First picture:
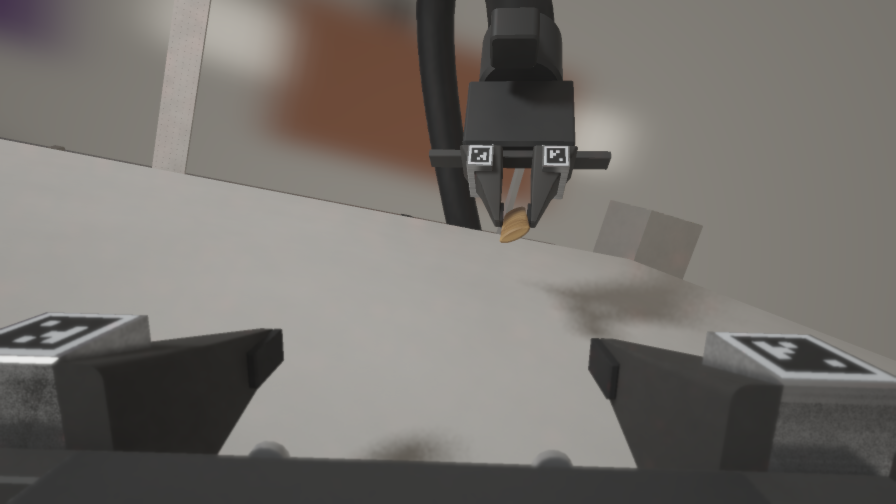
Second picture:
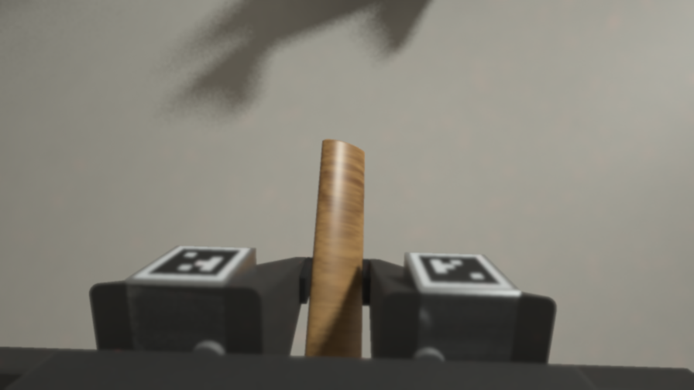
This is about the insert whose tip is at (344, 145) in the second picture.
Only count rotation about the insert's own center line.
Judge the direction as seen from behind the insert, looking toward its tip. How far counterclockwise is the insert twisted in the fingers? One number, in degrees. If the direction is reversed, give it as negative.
-27
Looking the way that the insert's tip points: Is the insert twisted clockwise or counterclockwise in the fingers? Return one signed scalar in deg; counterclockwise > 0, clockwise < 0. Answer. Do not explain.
-27
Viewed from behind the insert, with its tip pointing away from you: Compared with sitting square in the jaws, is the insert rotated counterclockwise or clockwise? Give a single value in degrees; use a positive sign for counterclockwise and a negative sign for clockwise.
-27
